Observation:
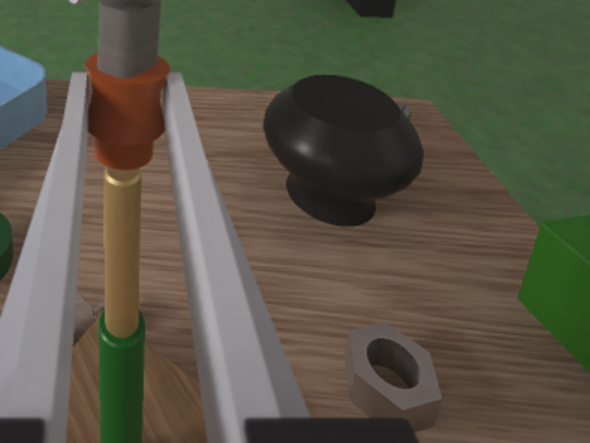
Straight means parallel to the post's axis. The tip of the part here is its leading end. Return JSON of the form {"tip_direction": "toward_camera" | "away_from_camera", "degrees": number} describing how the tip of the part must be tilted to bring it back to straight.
{"tip_direction": "away_from_camera", "degrees": 5.8}

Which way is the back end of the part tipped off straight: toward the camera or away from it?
The back end is tipped away from the camera.

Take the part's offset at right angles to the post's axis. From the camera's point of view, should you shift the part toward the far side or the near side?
The far side

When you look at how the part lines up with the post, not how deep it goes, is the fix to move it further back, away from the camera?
Yes

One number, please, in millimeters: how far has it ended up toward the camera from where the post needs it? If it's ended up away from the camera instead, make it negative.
+2 mm

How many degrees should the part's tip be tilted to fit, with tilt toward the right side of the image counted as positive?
2.4°
